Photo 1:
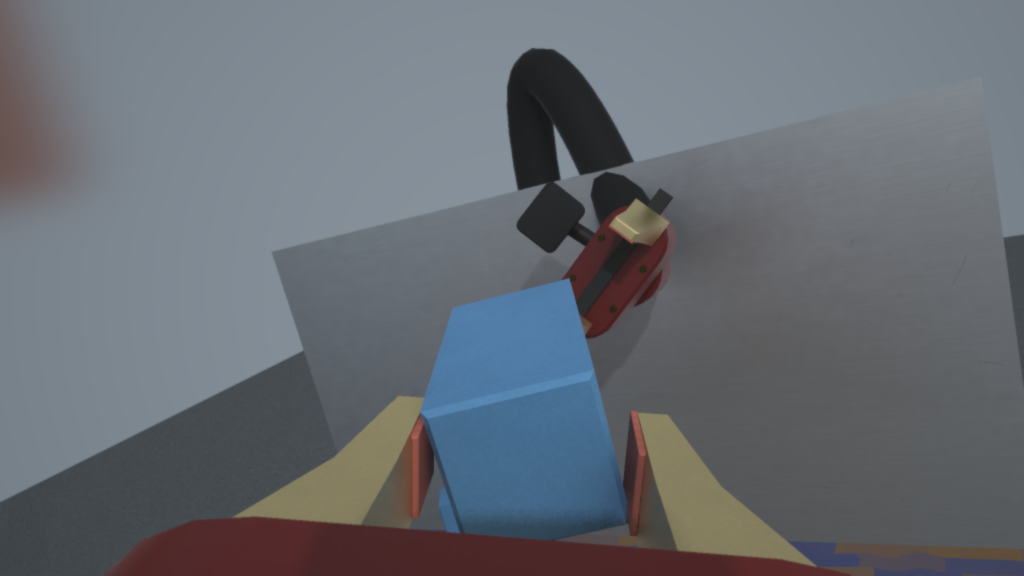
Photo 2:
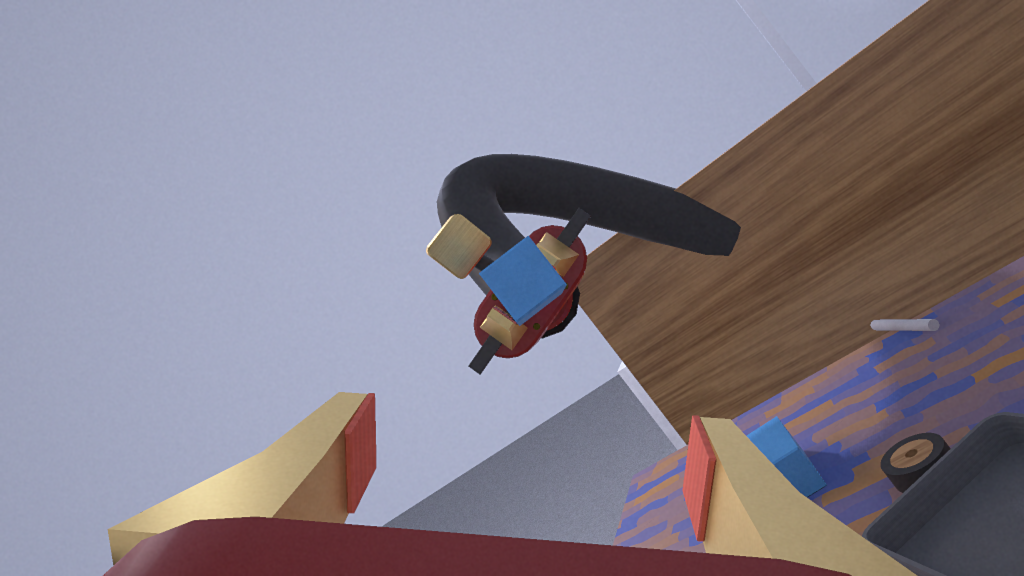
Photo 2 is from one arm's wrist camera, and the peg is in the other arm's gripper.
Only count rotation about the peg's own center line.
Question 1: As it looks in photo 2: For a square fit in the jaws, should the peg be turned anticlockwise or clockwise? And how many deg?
17° anticlockwise
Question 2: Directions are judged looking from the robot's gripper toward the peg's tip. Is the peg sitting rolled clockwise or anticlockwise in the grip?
Anticlockwise
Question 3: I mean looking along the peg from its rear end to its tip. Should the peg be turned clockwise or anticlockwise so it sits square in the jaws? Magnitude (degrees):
17° clockwise
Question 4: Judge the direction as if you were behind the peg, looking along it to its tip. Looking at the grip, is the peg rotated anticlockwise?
Yes
